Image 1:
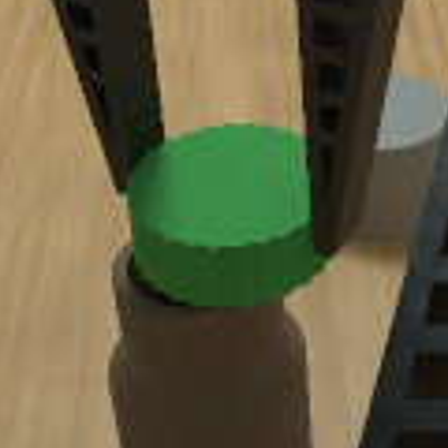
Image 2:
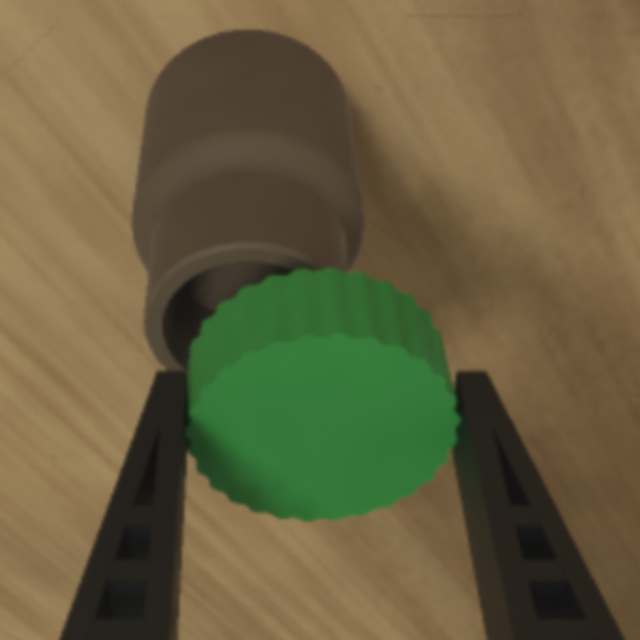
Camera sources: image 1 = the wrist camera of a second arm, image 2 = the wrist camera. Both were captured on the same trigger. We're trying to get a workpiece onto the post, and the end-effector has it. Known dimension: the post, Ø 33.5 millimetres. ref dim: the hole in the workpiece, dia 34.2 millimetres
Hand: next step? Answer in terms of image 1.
Move the workpiece 8 mm to the left and 6 mm away from the viewer. Then push it straight on.
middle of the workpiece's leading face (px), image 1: (237, 239)
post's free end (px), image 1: (196, 260)
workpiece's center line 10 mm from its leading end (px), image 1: (234, 197)
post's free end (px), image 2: (248, 329)
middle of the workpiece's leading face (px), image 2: (316, 369)
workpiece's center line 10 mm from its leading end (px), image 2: (320, 416)
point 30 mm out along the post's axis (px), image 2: (248, 472)
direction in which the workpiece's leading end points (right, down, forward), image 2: [-0.02, -0.69, 0.73]
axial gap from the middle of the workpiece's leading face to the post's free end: 9 mm
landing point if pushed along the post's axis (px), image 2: (313, 329)
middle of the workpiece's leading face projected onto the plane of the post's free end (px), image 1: (240, 274)

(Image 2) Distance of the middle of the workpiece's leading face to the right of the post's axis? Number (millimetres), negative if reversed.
10

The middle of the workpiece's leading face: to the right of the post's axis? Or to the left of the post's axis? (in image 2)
right
